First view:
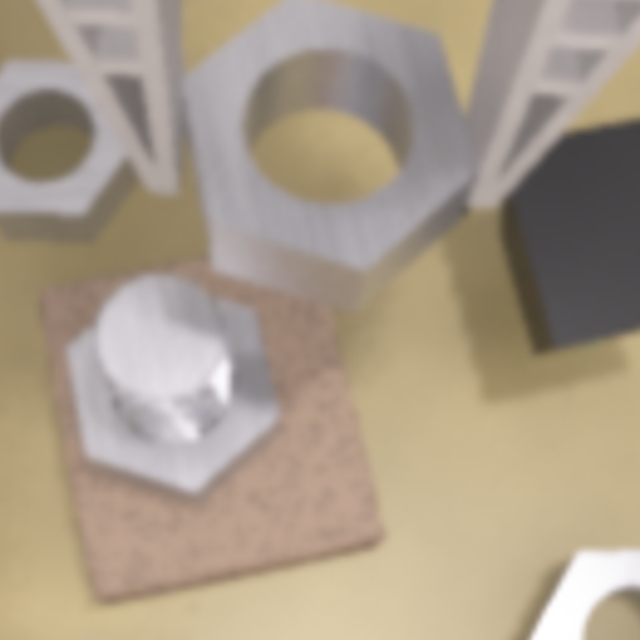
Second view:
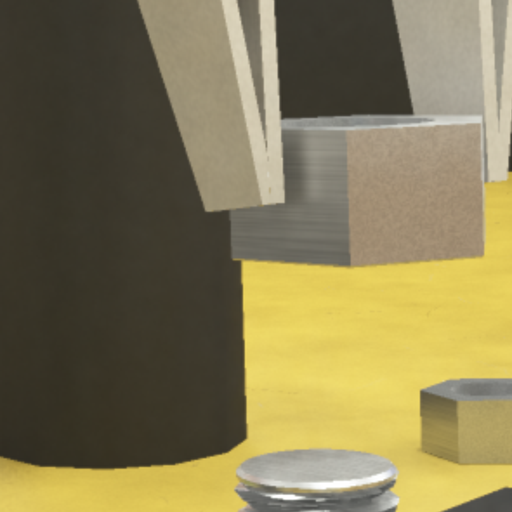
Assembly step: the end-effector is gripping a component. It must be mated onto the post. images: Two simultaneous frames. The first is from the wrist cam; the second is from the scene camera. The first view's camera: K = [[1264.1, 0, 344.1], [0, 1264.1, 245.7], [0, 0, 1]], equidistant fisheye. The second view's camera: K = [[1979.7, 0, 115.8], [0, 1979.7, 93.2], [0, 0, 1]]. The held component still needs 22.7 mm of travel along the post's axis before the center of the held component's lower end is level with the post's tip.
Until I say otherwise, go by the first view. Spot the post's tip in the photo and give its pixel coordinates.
x=159, y=335

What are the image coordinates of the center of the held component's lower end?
x=321, y=180

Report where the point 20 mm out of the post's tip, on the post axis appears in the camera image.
x=148, y=292

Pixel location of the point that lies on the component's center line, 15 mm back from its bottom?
x=327, y=131

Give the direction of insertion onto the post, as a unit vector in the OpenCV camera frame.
[-0.07, 0.34, 0.94]

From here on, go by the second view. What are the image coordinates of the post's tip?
x=315, y=465

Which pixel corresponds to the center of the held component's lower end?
x=361, y=250

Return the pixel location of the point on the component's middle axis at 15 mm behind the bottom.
x=358, y=137

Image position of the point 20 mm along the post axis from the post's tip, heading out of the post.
x=310, y=299

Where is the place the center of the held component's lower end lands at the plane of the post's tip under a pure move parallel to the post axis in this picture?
x=367, y=421

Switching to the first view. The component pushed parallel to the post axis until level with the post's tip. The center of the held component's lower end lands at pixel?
x=313, y=240

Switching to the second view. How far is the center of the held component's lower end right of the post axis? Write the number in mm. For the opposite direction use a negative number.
6.6

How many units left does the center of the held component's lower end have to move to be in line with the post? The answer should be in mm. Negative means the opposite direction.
6.6

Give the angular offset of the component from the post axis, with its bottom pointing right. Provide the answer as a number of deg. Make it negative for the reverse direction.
0

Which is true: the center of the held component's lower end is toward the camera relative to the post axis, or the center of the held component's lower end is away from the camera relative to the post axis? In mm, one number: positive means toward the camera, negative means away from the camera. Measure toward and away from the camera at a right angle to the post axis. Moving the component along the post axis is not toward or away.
-25.6

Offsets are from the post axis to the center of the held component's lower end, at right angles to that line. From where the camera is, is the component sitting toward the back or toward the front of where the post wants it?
back

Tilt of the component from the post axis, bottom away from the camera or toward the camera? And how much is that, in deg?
0°

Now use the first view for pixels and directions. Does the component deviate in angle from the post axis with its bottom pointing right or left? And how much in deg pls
0°
